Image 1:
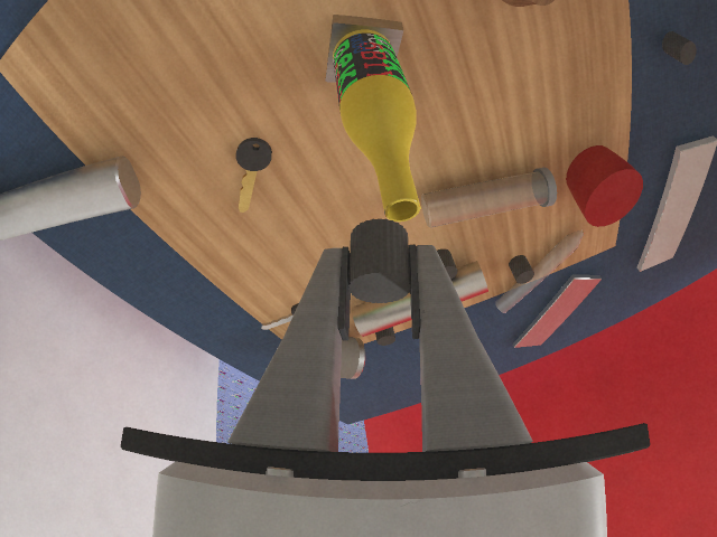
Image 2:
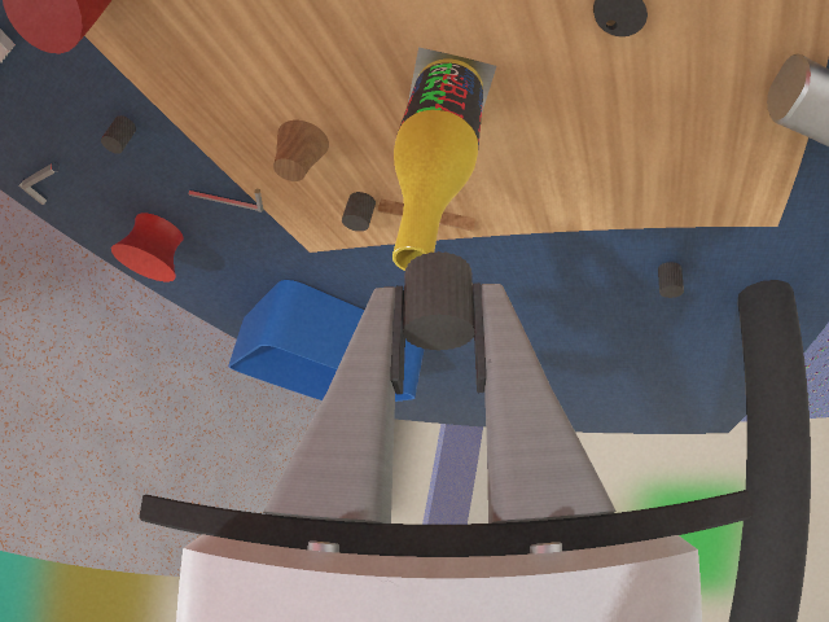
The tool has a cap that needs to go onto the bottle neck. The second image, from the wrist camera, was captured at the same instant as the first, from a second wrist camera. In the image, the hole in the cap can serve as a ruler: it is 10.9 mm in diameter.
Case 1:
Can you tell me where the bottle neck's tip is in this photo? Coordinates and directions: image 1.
(402, 210)
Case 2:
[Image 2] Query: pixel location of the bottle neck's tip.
(412, 260)
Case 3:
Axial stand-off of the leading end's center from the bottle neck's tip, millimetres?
6 mm
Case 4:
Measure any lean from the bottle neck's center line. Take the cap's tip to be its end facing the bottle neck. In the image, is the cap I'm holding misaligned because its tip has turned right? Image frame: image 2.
No
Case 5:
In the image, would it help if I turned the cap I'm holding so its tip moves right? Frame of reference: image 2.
Yes
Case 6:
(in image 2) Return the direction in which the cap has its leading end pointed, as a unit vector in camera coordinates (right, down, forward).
[0.02, -0.84, 0.53]
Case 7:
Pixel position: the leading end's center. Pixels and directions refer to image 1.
(379, 236)
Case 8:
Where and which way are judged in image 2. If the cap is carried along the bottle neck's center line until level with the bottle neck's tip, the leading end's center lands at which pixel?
(441, 255)
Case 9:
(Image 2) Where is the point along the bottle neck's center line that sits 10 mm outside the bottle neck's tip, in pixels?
(405, 292)
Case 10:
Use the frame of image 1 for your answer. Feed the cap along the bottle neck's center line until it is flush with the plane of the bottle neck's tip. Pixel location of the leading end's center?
(376, 220)
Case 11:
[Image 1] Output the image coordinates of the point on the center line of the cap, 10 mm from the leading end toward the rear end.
(379, 267)
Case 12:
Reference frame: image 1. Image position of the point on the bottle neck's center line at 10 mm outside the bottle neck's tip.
(409, 240)
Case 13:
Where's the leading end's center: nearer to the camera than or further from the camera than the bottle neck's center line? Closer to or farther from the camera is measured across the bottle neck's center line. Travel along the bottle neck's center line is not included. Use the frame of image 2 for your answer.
nearer
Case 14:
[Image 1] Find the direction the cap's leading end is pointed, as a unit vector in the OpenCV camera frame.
[0.02, -0.84, 0.53]
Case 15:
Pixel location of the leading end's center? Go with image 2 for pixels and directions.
(438, 273)
